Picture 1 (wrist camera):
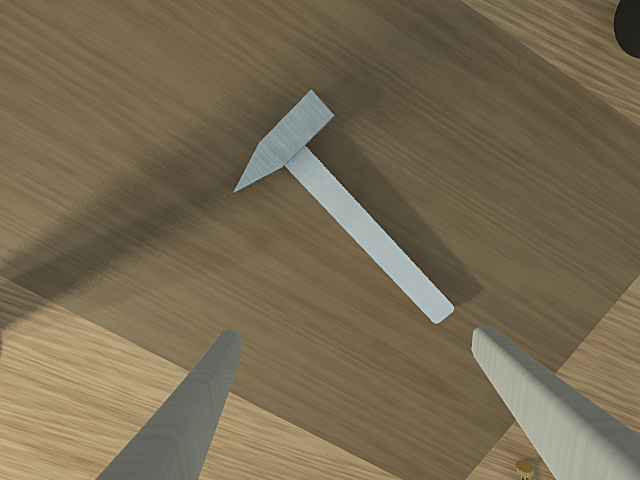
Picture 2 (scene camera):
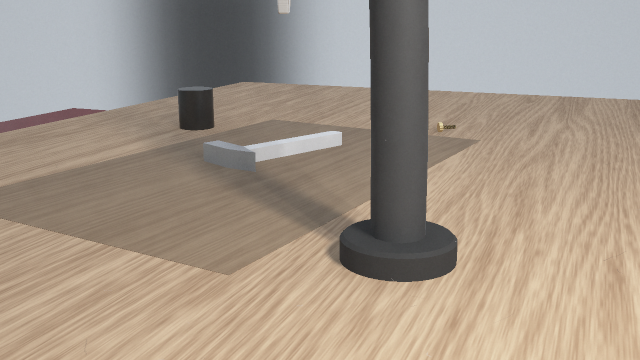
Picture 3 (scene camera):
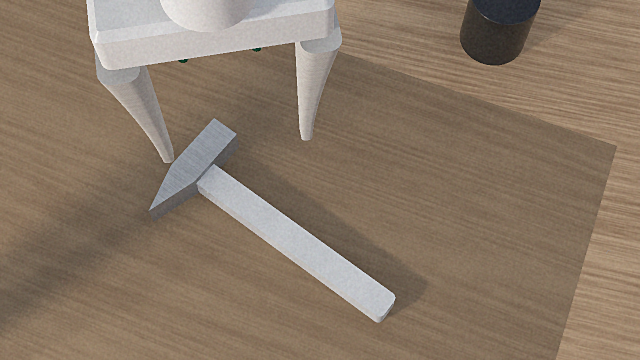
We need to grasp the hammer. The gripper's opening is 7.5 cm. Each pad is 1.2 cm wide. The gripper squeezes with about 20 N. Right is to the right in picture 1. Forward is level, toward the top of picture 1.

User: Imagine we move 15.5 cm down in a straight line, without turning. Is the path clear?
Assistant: Yes
